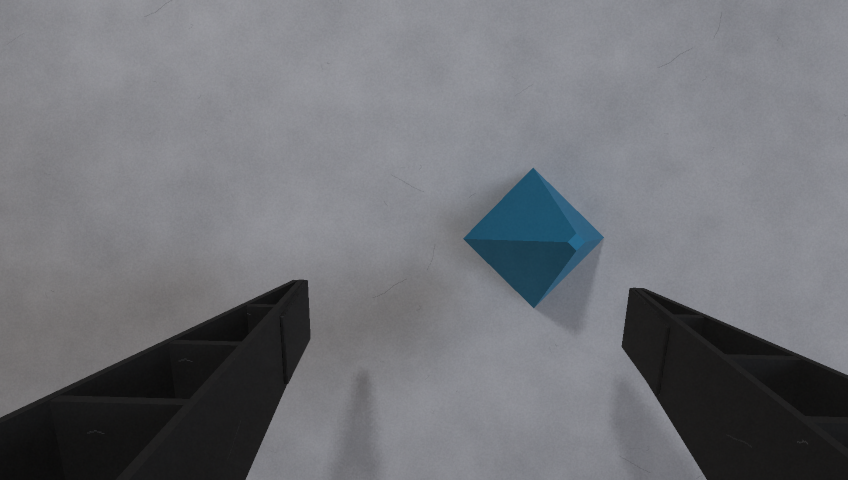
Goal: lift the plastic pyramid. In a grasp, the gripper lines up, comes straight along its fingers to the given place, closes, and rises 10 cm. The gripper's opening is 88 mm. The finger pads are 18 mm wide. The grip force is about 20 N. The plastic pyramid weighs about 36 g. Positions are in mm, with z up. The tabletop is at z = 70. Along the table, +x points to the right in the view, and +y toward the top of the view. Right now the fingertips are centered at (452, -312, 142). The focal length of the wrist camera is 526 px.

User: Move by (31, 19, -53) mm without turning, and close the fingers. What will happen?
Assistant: It's held firmly, and lifts cleanly.
